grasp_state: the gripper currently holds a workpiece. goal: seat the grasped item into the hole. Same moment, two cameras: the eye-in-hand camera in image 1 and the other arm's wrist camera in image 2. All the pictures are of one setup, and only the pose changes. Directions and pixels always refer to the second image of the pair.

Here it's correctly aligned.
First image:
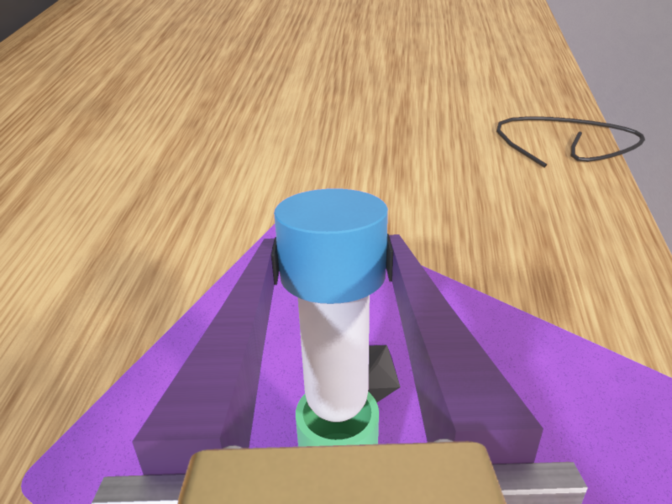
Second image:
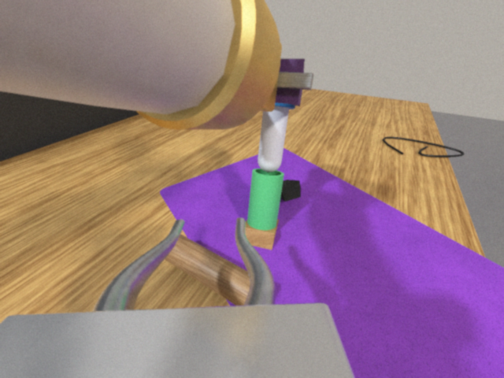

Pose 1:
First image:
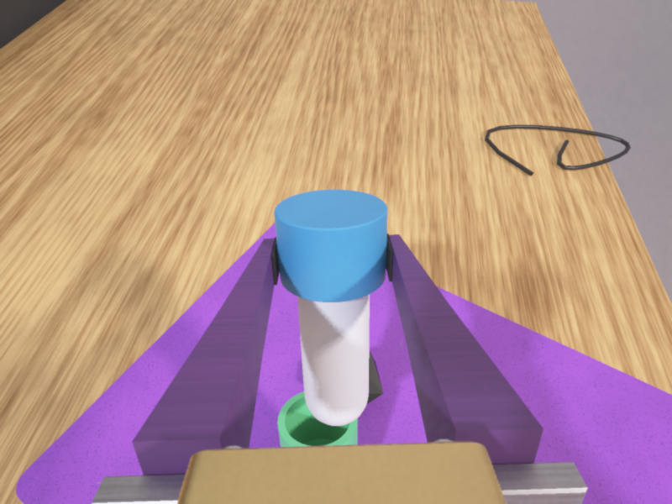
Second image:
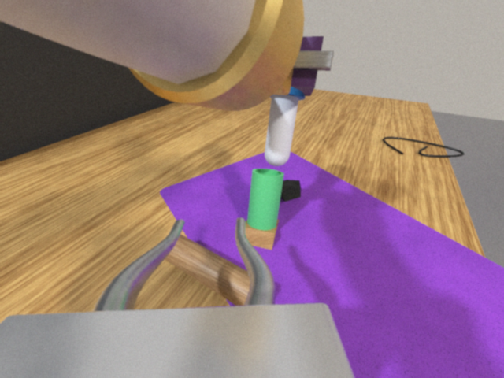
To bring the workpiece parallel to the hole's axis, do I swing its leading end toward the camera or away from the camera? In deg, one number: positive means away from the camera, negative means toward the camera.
2

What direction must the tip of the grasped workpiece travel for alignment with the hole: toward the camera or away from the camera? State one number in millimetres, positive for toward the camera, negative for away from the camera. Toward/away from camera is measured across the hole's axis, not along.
-9.6

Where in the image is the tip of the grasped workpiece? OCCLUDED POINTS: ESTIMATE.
(275, 165)

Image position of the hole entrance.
(268, 172)

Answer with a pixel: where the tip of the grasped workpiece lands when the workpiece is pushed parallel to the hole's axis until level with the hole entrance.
(274, 174)

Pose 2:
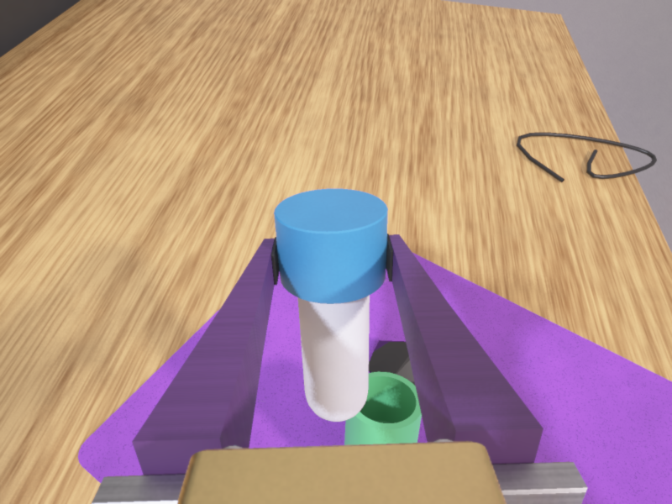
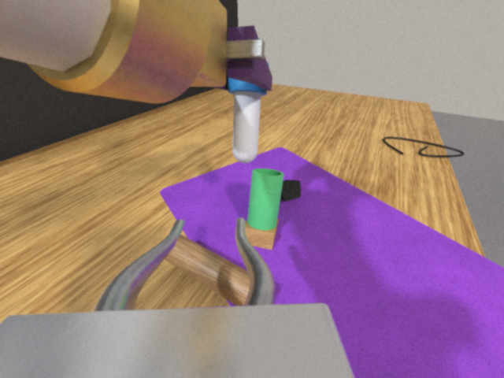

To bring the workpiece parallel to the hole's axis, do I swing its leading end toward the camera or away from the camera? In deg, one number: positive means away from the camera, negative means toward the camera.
1

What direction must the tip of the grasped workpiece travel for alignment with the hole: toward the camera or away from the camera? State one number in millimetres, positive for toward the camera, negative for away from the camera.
-9.2

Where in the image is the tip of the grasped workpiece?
(244, 162)

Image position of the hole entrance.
(268, 172)

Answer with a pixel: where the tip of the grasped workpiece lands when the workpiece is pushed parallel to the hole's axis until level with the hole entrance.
(243, 171)

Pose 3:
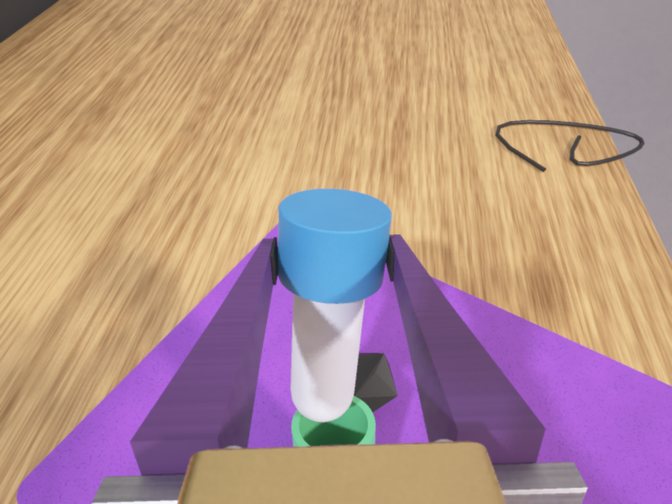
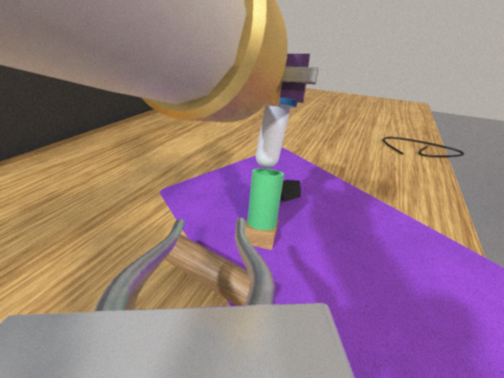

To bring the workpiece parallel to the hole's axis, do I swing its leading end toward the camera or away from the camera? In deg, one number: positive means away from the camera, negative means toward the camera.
-1

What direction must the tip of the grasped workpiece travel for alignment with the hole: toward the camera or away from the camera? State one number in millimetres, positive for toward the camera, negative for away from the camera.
4.4

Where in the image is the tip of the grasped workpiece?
(264, 167)

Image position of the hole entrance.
(268, 172)

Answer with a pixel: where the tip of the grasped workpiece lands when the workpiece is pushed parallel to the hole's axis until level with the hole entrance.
(264, 170)

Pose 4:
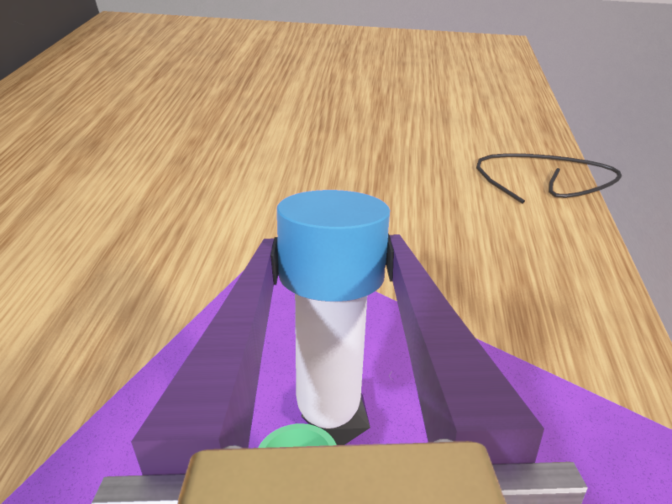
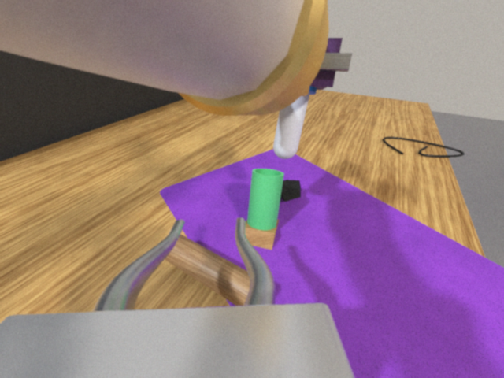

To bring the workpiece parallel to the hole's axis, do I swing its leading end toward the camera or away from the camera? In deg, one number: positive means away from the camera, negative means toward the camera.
-1

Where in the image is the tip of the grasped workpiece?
(283, 158)

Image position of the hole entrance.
(268, 172)

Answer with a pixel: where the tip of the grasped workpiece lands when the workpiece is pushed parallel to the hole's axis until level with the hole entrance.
(281, 173)

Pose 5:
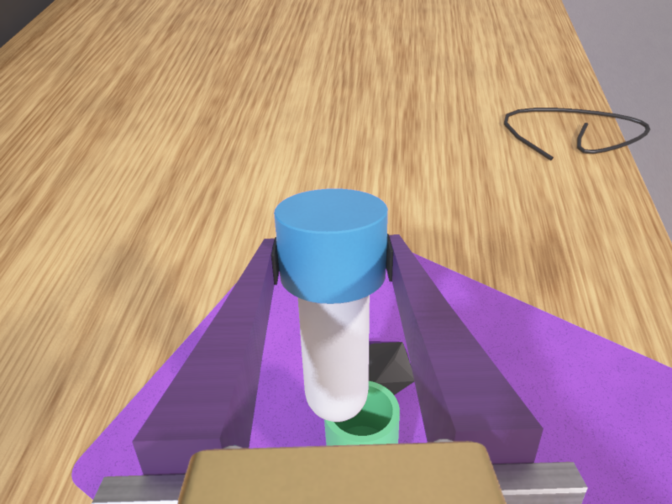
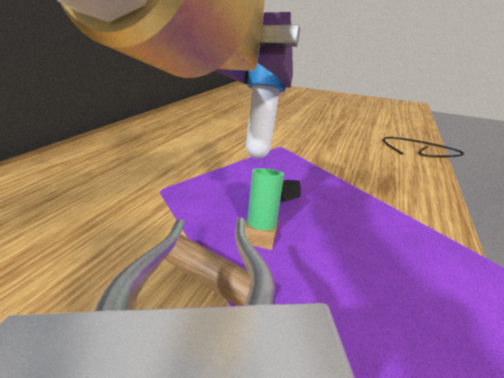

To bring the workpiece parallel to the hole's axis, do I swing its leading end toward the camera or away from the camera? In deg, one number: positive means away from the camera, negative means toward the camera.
3

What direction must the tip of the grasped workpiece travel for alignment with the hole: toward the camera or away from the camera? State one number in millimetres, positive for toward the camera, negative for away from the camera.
-10.1

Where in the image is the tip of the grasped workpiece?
(256, 158)

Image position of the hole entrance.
(268, 172)

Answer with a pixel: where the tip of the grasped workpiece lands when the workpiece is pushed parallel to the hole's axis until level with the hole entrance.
(254, 172)
